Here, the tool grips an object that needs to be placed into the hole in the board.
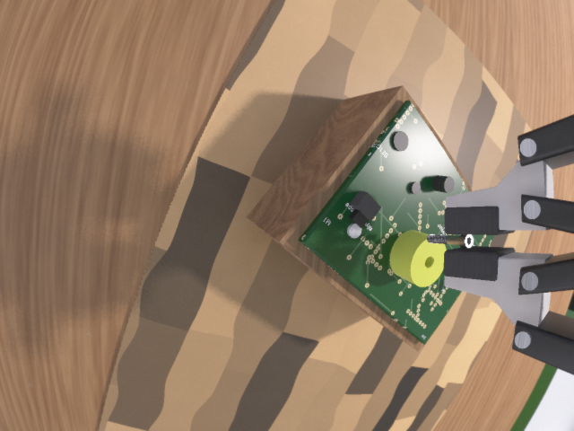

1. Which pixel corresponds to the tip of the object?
[429, 238]

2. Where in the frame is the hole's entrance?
[429, 262]

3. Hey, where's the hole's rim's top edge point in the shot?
[431, 256]

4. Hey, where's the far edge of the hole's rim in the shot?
[432, 263]

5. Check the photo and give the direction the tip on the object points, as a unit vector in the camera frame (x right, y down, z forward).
[-0.34, 0.02, 0.94]

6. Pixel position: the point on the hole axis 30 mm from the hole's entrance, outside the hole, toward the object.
[496, 290]

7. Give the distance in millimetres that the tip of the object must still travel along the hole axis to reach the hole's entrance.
1.9 mm

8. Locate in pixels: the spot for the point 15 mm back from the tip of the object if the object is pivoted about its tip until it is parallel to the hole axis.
[462, 249]

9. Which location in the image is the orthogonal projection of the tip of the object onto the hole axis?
[433, 264]

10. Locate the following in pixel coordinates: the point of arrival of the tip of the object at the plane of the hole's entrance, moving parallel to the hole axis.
[425, 237]

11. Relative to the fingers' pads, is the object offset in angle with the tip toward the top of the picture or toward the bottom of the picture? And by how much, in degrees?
0.0°

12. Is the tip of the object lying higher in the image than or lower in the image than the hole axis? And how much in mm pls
higher, 7.8 mm

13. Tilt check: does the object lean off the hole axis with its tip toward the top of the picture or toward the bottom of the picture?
down

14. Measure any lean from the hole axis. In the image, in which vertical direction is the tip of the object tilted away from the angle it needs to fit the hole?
Down

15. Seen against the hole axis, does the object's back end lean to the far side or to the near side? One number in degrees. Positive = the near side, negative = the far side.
5.0

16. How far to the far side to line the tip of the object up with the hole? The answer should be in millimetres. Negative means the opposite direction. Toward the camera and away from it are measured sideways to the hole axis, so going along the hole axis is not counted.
6.6
